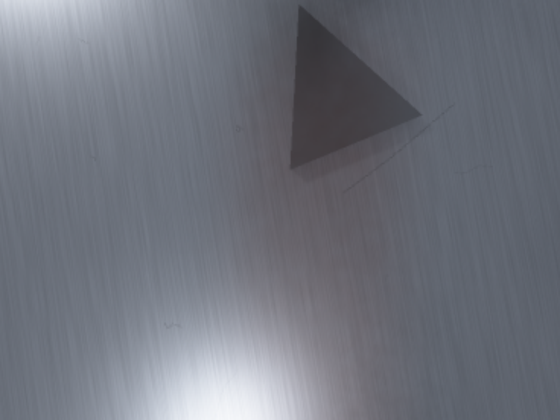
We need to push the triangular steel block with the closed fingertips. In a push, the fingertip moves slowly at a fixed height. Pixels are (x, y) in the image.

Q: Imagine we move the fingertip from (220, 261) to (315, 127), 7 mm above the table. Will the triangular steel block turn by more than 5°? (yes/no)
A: no
